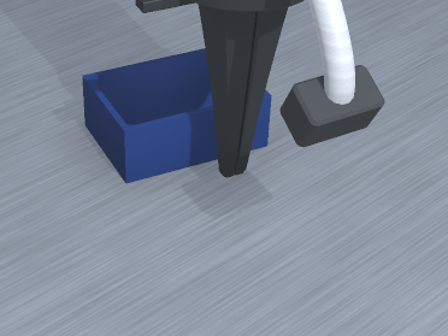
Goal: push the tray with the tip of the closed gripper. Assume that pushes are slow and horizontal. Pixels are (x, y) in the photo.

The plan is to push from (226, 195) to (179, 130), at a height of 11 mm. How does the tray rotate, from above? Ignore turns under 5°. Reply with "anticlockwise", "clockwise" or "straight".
straight

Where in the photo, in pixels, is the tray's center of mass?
(175, 116)

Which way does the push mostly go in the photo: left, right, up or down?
up
